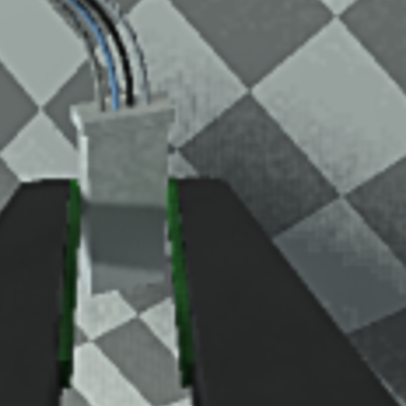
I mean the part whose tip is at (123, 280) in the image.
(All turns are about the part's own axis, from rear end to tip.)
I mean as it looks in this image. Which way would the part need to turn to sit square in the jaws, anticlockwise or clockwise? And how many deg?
Clockwise, 18 degrees
